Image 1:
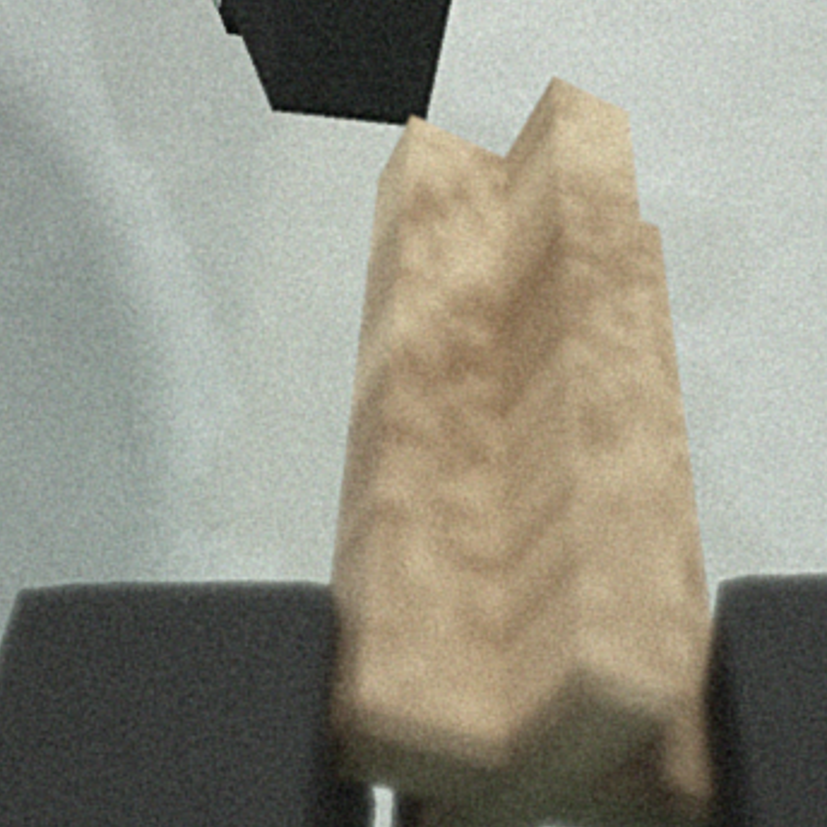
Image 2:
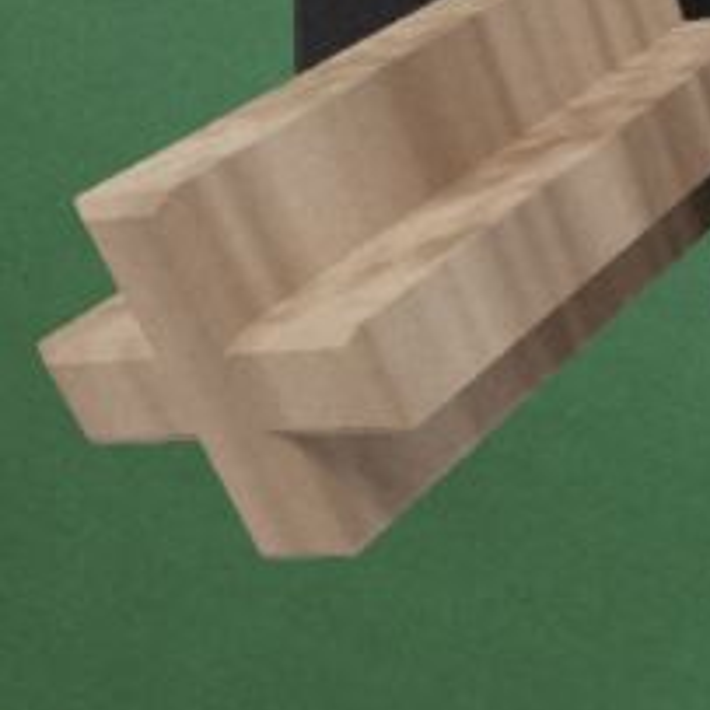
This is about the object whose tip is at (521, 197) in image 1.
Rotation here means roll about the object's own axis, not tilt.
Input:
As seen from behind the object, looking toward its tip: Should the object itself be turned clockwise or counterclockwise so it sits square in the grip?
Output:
counterclockwise
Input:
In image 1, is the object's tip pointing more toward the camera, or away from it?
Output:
away
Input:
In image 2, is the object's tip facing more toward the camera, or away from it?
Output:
toward
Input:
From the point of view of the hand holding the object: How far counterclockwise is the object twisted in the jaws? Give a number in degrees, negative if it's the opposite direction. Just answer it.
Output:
-29
